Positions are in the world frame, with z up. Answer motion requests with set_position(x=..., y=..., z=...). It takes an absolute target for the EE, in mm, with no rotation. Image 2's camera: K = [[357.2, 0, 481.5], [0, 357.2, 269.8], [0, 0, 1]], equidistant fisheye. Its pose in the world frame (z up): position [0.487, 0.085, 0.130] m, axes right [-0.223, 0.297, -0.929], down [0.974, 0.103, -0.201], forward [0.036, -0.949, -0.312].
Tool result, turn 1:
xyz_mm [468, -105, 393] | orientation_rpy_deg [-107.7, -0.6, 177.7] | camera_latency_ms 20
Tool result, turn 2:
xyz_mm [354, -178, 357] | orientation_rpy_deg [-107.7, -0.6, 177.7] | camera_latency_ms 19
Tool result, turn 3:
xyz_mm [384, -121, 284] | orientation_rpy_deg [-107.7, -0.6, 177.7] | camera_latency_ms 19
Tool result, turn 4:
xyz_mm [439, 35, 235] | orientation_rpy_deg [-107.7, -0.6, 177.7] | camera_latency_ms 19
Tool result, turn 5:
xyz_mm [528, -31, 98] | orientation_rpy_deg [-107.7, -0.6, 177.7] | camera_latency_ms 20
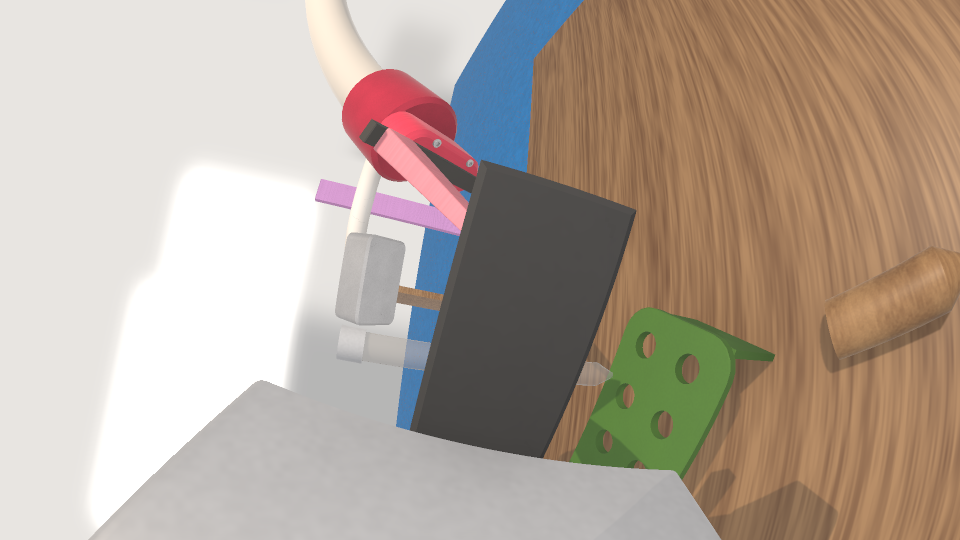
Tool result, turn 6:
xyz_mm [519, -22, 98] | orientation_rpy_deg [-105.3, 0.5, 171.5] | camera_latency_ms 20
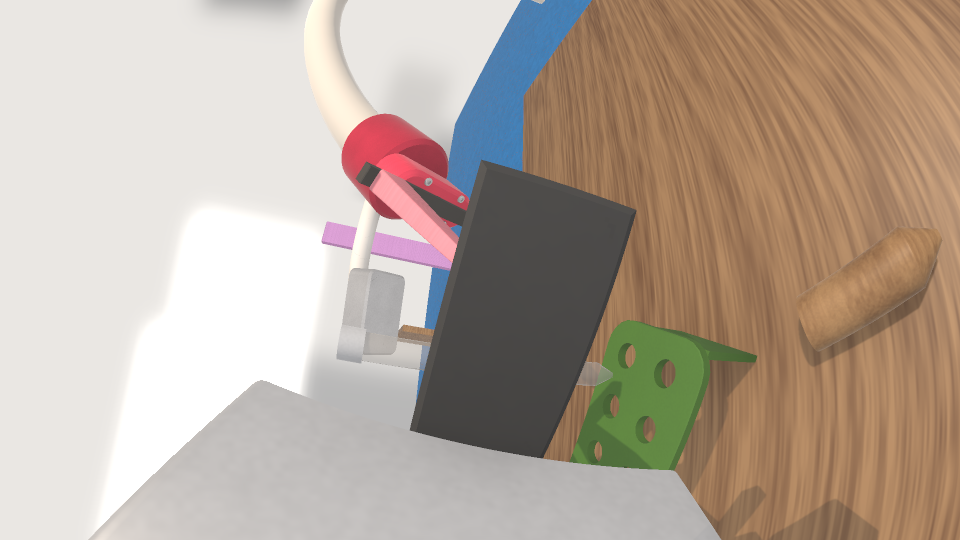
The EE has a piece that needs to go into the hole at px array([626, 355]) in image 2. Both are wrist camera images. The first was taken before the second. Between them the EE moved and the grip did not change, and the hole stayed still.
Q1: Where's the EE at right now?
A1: [519, -22, 98]
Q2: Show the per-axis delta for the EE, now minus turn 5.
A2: [-9, 9, 0]
